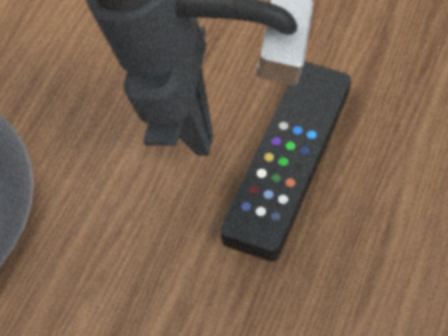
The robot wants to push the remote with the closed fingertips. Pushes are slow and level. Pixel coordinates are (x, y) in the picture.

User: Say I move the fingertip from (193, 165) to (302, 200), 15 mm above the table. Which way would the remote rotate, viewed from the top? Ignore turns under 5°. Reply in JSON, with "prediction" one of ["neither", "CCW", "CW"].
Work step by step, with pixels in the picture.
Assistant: In the picture, it goes mostly right.
The center of mass is at (288, 156).
The push's line passes below the center of mass.
Pushing right, below the center of mass, turns it counterclockwise.
Answer: {"prediction": "CCW"}
